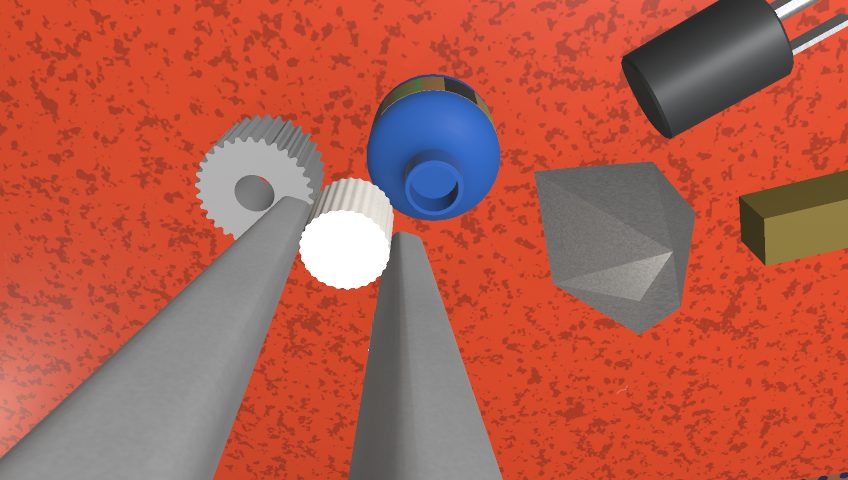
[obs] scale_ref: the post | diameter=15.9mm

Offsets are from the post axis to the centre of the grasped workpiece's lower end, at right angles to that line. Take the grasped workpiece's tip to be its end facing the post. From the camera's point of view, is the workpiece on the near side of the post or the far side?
The far side.

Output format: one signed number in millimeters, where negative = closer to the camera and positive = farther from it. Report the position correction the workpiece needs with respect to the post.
-7.8

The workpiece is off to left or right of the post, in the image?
Left

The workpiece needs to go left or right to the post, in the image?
Right
